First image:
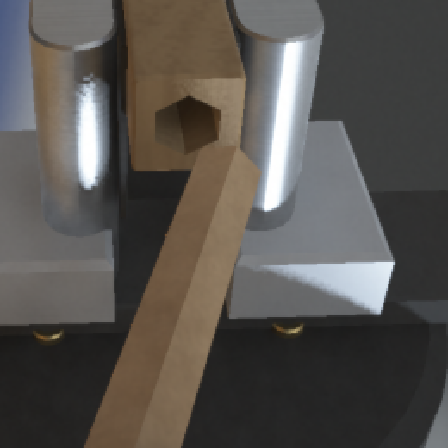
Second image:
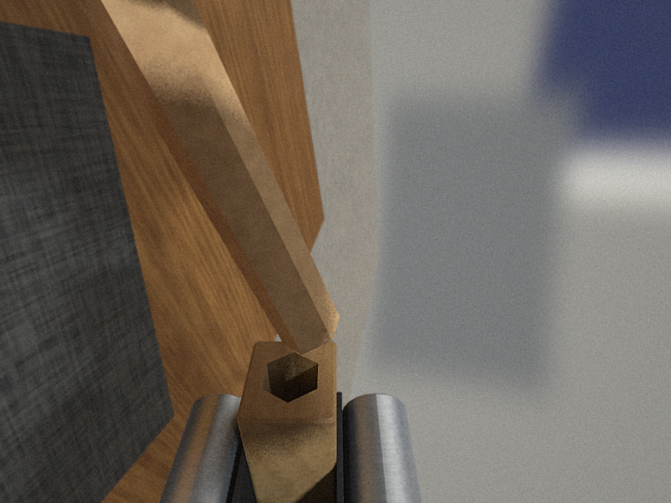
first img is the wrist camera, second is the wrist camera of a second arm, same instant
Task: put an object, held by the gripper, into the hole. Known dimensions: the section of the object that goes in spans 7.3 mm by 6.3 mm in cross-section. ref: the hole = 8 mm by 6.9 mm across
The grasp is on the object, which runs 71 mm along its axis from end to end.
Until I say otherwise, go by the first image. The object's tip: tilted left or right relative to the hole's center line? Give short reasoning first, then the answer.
Tip at (225, 173)
30 mm back along its center line: (143, 412)
If it were straight, that would be at (282, 437)
The difference has a component of 132.0 px left
At about 13.52 px/mm, that's 132.0 / 13.52 = 9.8 mm
Its rear end leans asin(9.8 / 30) = 19° that way, so its tip points right
So: right
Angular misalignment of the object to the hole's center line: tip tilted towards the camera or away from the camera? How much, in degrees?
6 degrees away
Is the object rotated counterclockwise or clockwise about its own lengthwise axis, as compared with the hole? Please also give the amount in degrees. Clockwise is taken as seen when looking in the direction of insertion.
14 degrees clockwise
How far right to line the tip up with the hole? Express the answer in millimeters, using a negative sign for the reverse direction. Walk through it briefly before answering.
Tip at (225, 173), hole at (187, 126)
Gap along the axis ≈ 8.0 mm
Pushed straight in, it lands at (214, 124)
Its miss has a component of 27.5 px right
Scale that way ≈ 9.5 px/mm
Offset = 27.5 / 9.5 = 2.9 mm
So: -2.9
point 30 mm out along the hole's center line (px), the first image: (227, 352)
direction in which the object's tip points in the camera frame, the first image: [0.33, -0.56, 0.76]
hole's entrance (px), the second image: (291, 375)
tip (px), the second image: (311, 330)
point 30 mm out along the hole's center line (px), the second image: (268, 146)
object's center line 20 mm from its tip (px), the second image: (231, 178)
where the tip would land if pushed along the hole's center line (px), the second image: (313, 375)
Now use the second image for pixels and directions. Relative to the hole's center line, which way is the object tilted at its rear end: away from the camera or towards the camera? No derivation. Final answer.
away
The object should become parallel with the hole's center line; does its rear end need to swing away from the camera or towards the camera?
towards
